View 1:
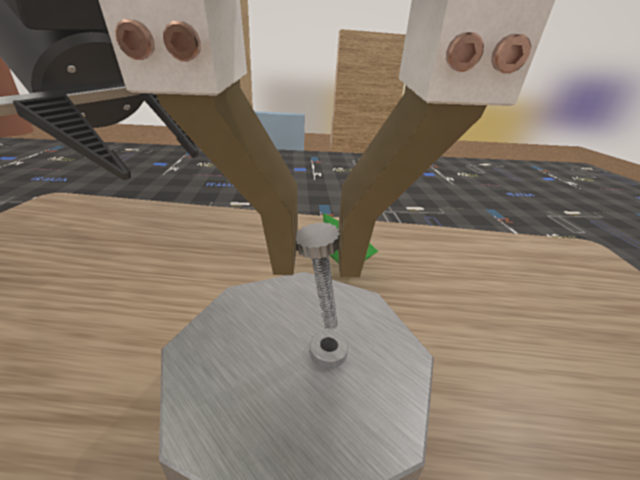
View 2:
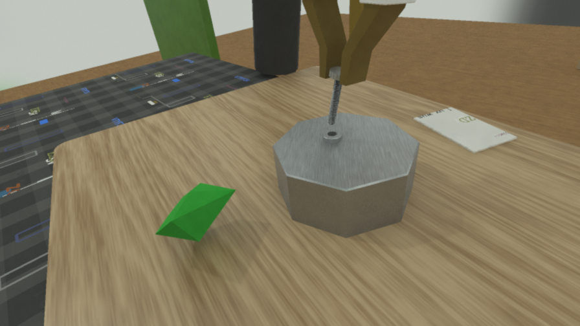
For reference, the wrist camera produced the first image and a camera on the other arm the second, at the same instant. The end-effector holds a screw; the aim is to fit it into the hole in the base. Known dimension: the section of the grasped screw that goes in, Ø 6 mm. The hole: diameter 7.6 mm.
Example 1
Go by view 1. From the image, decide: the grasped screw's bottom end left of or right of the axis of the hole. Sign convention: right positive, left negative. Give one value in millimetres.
-0.3
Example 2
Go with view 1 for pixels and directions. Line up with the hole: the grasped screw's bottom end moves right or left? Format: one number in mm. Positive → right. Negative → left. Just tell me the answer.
0.3
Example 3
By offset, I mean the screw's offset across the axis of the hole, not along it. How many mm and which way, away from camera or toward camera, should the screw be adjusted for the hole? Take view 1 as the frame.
1.2 mm toward the camera.
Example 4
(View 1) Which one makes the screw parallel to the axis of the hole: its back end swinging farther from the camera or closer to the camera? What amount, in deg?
Farther, 5°
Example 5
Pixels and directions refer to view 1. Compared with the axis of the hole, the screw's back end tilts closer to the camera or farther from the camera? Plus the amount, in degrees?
Closer, 5°
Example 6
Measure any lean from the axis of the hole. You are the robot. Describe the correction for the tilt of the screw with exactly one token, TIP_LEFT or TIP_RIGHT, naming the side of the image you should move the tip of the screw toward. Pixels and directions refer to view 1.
TIP_LEFT
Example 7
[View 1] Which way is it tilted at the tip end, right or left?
right
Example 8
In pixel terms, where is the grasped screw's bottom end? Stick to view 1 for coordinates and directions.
[330, 325]
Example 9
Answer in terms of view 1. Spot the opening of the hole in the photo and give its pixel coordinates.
[329, 344]
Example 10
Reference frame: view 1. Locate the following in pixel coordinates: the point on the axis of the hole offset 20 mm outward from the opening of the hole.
[333, 307]
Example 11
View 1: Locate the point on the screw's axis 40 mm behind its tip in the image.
[317, 240]
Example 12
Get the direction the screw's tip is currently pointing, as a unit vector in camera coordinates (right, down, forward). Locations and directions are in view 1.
[0.12, 0.82, 0.55]
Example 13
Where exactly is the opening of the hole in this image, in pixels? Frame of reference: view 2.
[332, 133]
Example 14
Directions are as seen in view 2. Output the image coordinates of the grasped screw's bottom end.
[331, 123]
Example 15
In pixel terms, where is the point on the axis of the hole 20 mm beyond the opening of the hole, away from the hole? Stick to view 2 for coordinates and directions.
[331, 110]
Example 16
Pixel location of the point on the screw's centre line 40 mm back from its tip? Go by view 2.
[339, 74]
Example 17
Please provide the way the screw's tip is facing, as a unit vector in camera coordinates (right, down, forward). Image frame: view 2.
[-0.06, 0.77, 0.63]
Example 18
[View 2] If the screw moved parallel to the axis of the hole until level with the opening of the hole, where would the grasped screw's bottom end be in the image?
[331, 134]
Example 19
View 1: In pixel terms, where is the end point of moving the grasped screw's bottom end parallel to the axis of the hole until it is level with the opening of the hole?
[328, 342]
